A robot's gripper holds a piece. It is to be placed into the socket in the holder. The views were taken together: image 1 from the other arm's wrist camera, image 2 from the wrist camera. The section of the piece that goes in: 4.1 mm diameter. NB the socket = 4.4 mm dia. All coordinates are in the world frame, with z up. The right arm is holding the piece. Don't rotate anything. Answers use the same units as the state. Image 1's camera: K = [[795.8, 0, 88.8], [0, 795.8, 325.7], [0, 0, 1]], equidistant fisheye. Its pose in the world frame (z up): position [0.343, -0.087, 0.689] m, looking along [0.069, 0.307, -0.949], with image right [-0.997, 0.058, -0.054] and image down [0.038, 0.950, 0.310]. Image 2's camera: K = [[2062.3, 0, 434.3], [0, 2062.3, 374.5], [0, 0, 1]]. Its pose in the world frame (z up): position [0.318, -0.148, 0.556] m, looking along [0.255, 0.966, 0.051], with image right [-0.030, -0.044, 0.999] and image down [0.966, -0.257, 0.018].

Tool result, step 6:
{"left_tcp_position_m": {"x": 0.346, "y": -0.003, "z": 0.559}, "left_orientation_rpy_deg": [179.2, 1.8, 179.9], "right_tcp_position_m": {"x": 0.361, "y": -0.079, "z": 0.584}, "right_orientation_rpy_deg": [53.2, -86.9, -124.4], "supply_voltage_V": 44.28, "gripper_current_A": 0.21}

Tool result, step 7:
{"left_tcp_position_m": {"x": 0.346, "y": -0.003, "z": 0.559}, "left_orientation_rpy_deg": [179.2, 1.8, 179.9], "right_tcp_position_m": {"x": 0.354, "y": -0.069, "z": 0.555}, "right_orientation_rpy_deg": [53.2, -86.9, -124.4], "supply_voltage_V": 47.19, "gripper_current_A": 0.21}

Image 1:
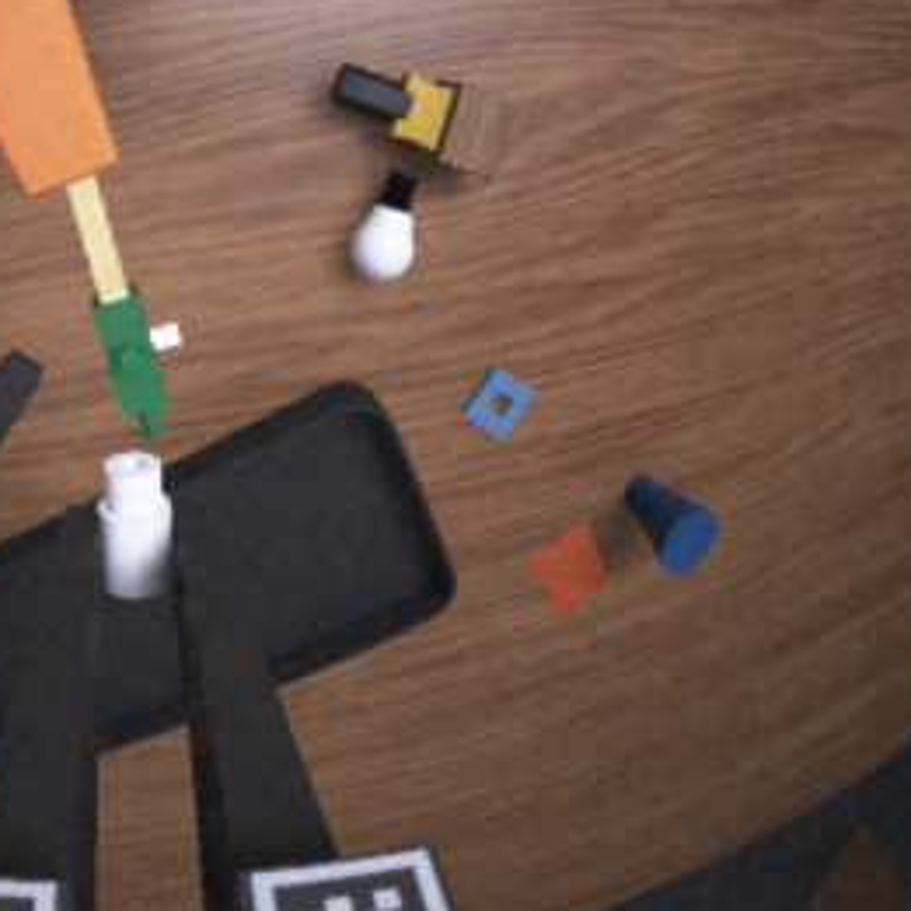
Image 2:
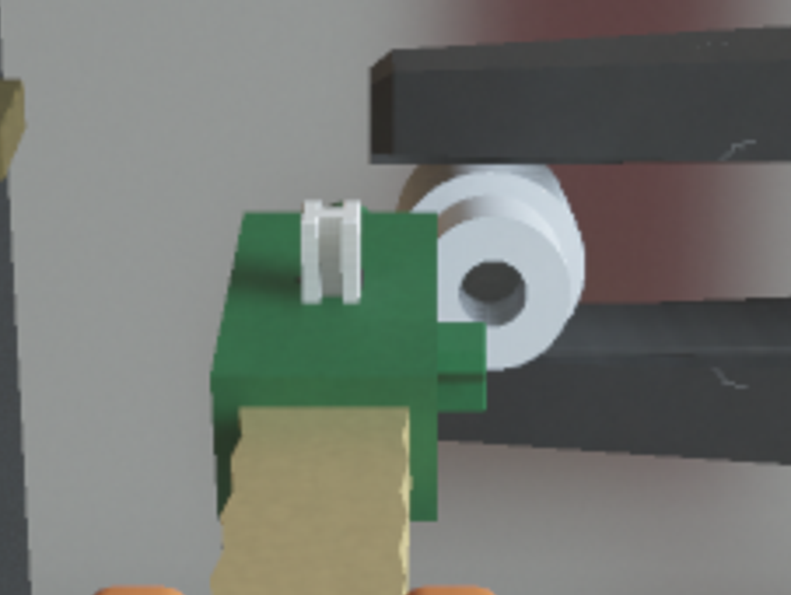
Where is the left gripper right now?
{"x": 0.346, "y": -0.003, "z": 0.559}

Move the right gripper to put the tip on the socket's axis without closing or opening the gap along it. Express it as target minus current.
{"x": 0.004, "y": 0.000, "z": 0.009}

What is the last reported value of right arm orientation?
[53.2, -86.9, -124.4]
